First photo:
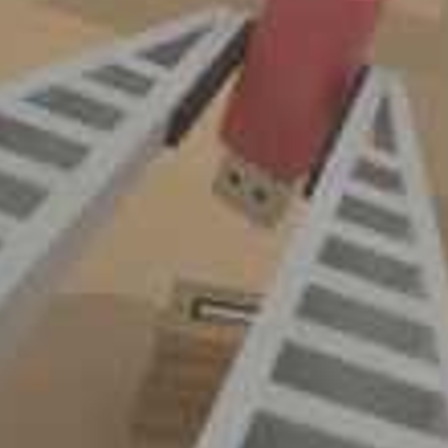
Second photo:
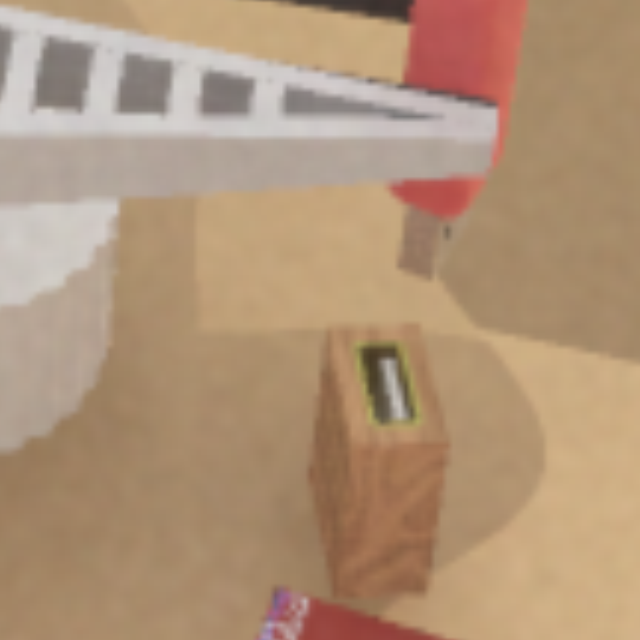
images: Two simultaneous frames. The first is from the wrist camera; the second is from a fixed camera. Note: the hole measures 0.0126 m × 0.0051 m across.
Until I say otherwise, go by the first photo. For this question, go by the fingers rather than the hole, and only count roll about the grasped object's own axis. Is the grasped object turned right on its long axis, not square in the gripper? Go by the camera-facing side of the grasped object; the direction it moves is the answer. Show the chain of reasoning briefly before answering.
Across its bottom, its midline runs from (217, 188) to (274, 227)
Square in the fingers, that would run from (210, 194) to (280, 220)
So it's rolled about 20° left
=> No
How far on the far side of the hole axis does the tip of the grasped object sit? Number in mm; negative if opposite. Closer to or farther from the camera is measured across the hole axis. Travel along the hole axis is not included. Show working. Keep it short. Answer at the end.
The first photo: bottom at (245, 207), hole at (230, 314)
The second photo: bottom at (433, 245), hole at (387, 383)
Let g be the gap along the axis, d the offset away from the first photo's camera, and s the offset to the right in the first photo
s ≈ -4.1 mm
In the first photo it looks 16.3 mm out along the axis: 0.7 g + 0.71 d + 0.01 s = 16.3
In the second photo it looks 3.2 mm across the axis (right is positive): 0.99 d + 0.11 s = 3.2
Solving: g = 19.6 mm, d = 3.7 mm
=> 3.7
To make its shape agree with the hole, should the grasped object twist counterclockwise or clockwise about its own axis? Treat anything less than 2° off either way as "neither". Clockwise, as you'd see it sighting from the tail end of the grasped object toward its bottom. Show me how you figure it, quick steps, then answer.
Across its bottom, its midline runs from (217, 188) to (274, 227)
Matched to the hole, that would run from (208, 200) to (281, 215)
So it's rolled about 34° clockwise
=> Counterclockwise
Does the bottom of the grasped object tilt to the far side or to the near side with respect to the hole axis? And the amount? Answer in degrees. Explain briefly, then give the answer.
If it were straight, the grasped object would be seen about 50° from end-on
It's seen about 51° from end-on
Its tail end leans 51 - 50 = 1° to the far side, so its bottom points to the near side
=> Near side, 1°
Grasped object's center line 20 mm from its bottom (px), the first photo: (282, 112)
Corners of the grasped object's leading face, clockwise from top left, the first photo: (208, 194), (226, 182), (282, 221), (265, 233)
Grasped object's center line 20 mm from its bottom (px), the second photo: (452, 120)
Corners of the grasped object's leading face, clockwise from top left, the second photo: (435, 207), (469, 222), (431, 283), (396, 268)
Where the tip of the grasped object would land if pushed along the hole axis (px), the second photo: (417, 361)
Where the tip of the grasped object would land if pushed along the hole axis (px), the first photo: (212, 291)
